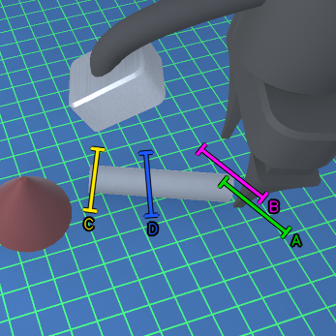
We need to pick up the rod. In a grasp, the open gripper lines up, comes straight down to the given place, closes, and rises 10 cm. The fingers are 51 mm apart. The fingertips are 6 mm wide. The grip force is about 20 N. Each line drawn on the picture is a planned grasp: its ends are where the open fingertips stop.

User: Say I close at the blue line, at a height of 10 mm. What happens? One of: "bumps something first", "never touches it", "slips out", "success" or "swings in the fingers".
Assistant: success
